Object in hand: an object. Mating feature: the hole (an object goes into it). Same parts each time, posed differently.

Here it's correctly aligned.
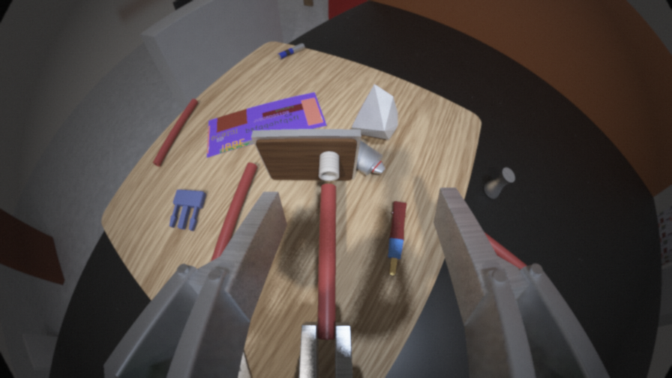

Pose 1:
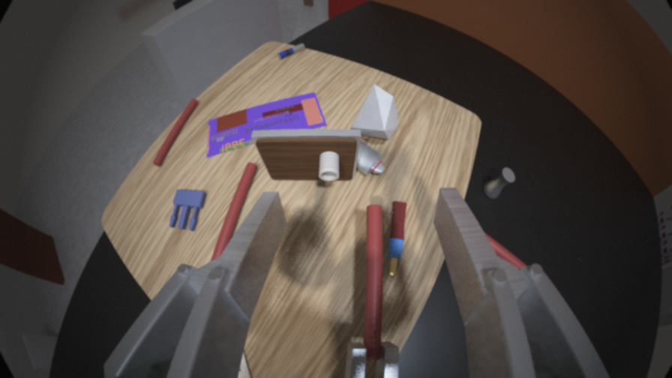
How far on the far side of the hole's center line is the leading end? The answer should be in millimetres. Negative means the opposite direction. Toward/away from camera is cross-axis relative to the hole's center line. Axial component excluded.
3.6
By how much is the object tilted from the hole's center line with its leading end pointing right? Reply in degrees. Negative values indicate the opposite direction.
2
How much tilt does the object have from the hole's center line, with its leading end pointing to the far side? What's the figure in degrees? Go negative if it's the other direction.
0
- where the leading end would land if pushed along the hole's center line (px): (372, 177)

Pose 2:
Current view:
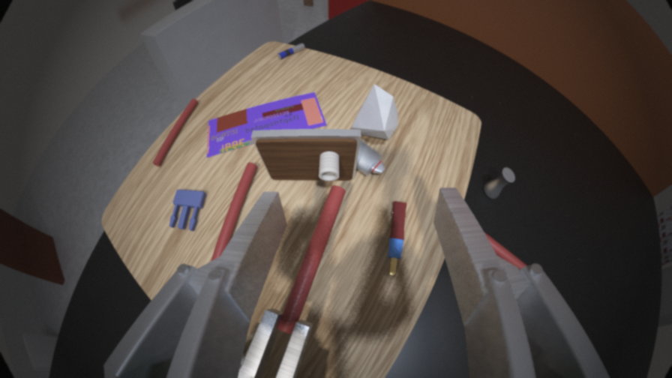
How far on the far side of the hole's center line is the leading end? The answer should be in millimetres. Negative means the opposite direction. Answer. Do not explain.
0.5
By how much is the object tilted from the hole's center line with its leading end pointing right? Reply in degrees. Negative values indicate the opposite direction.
18
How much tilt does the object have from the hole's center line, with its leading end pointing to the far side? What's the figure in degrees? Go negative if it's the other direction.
1
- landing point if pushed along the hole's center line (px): (338, 176)

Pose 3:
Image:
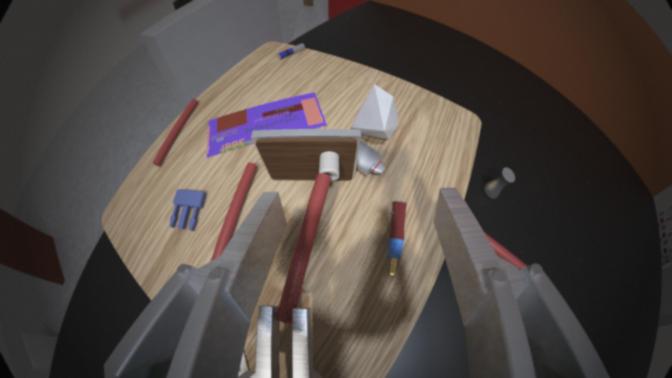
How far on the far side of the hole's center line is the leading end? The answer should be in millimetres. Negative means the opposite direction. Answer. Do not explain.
-1.2
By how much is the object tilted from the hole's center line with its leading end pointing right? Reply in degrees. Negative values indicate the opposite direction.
13
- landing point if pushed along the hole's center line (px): (324, 175)

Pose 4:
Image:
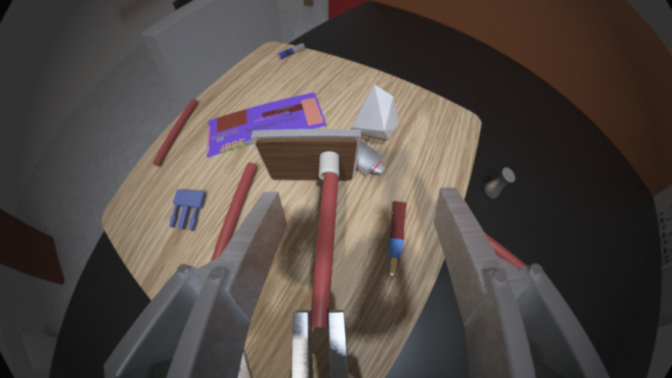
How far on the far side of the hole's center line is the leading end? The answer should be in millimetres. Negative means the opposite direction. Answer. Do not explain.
-0.7
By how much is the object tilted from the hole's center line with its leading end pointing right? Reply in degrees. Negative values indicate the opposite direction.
3
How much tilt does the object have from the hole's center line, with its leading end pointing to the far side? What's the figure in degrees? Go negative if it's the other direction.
3
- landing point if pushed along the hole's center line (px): (331, 175)

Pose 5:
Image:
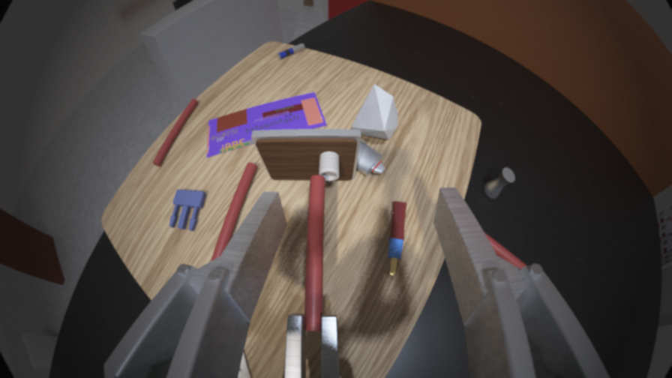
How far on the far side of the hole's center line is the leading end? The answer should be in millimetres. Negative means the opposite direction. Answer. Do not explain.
-1.7
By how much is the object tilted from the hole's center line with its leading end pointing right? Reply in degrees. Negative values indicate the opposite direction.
0
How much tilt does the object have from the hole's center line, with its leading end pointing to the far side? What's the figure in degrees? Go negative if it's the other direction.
0
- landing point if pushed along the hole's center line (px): (318, 174)

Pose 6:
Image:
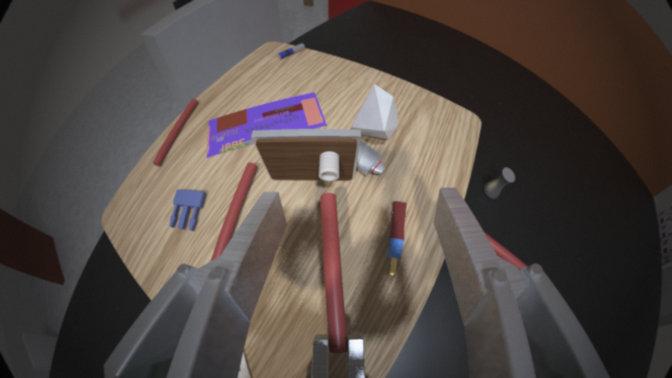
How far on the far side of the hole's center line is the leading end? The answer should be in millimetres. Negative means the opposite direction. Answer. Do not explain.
-2.4
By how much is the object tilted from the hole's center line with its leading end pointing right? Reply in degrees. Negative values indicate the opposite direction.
-4
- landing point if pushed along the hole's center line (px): (328, 174)

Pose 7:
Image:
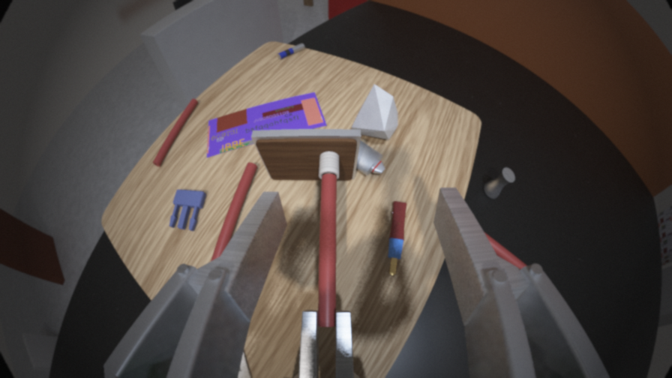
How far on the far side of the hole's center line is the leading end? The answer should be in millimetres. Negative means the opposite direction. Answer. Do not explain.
0.2
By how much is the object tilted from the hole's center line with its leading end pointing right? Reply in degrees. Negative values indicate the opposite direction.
0
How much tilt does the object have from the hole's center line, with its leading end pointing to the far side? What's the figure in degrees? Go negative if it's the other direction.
0
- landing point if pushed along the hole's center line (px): (329, 176)
